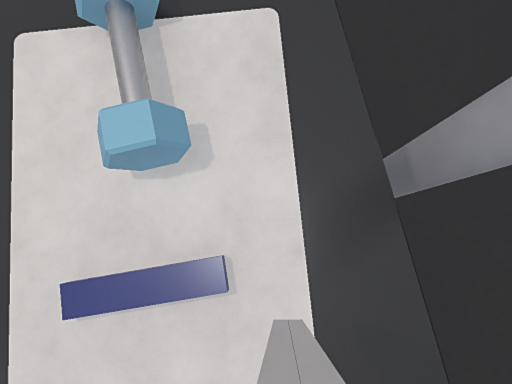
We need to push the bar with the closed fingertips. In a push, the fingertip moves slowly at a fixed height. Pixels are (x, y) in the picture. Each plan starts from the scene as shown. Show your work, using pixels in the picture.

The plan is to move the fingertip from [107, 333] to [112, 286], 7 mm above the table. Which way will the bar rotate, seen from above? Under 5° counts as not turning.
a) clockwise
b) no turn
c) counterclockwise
Center of mass: [146, 286]
Looking along the push, its line passes 28 mm left of the center of mass.
Pushing on the left turns it clockwise.
Answer: a

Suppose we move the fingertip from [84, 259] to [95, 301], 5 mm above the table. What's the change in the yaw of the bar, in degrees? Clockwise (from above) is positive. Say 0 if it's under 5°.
Center of mass: [146, 286]
Looking along the push, its line passes 45 mm right of the center of mass.
Pushing on the right turns it counterclockwise.
Answer: -21

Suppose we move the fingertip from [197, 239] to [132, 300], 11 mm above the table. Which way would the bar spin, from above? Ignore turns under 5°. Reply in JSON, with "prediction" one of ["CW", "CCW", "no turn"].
Center of mass: [146, 286]
Looking along the push, its line passes 1 mm left of the center of mass.
The fingertip meets that side 56° from head-on, so it slides along it, and the force ends up left of the center of mass.
That turns it clockwise.
Answer: {"prediction": "CW"}
